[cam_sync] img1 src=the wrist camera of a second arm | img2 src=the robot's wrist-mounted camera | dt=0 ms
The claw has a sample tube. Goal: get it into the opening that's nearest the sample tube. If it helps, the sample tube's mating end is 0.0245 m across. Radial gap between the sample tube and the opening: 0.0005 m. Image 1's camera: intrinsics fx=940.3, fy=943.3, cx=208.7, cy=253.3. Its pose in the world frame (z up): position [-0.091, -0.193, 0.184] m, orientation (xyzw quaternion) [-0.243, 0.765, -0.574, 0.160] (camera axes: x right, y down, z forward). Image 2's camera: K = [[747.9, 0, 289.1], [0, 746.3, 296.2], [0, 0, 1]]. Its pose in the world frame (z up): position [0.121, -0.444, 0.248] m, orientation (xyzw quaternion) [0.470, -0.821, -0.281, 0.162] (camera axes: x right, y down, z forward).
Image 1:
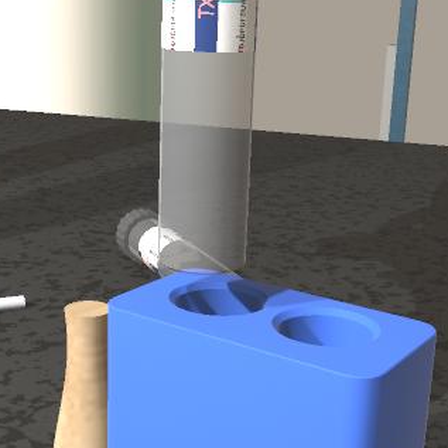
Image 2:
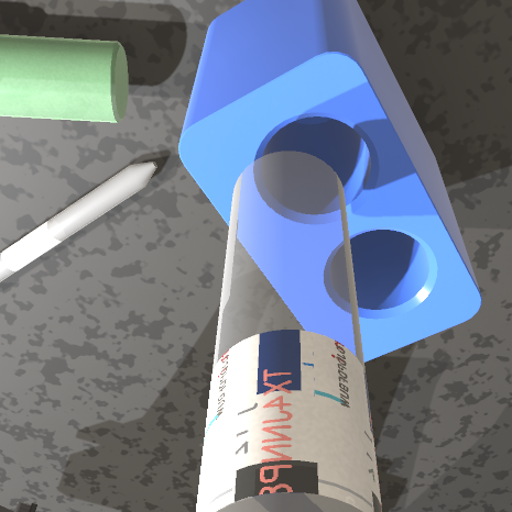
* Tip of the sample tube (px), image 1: (201, 262)
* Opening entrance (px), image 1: (219, 297)
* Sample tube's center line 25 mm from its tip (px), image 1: (204, 174)
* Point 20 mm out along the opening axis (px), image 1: (221, 230)
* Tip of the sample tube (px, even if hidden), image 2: (288, 199)
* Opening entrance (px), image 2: (316, 171)
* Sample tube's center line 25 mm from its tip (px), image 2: (288, 265)
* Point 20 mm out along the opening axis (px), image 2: (319, 217)
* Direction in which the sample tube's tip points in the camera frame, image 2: [0.00, -0.61, 0.79]
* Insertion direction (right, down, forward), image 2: [0.00, -0.61, 0.79]
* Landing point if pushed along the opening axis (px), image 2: (288, 174)
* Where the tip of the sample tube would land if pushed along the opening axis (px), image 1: (200, 301)

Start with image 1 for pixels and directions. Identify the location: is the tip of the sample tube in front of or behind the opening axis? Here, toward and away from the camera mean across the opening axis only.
In front

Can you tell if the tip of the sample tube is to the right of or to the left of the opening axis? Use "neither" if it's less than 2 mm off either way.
Left

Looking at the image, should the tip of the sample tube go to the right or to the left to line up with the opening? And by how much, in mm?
5.4 mm right

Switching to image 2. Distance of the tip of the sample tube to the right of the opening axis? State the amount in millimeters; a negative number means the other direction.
-6.4

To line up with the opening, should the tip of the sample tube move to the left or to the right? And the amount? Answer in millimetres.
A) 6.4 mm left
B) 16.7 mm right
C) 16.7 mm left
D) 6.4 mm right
D
